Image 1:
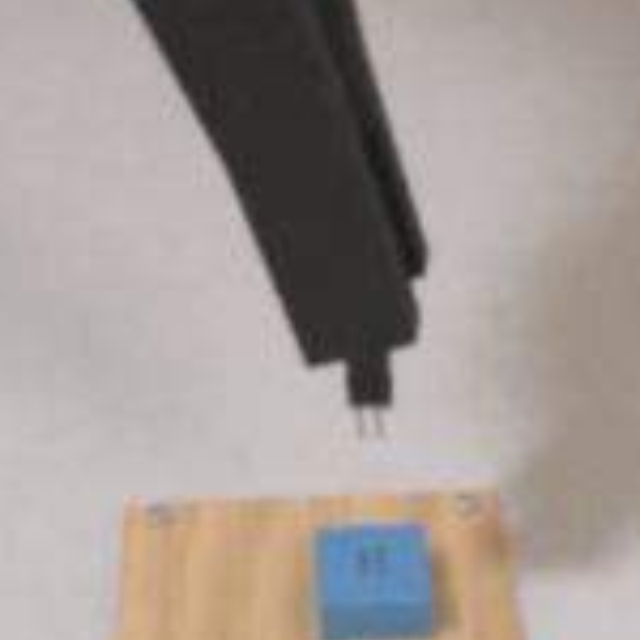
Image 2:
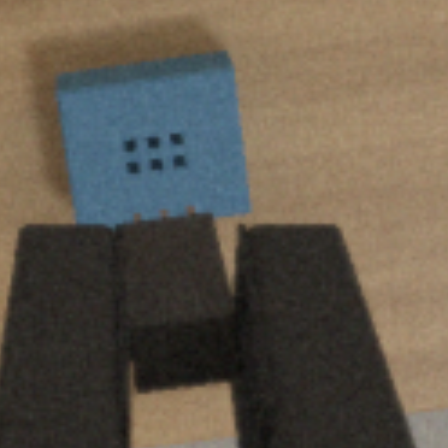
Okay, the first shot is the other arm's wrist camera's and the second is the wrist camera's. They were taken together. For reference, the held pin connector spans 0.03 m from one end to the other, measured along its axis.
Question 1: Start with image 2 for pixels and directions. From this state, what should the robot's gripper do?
It's lined up and straight, so push it straight in.
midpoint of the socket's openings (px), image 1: x=372, y=560
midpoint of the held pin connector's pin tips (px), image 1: x=369, y=428
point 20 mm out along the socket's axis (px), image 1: x=369, y=449
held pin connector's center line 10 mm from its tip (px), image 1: x=367, y=366
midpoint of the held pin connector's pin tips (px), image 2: x=165, y=226
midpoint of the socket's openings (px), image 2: x=154, y=153
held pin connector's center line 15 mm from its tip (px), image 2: x=174, y=284
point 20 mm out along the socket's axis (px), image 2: x=165, y=213
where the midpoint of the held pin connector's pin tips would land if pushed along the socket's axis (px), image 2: x=153, y=154
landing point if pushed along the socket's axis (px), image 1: x=372, y=560
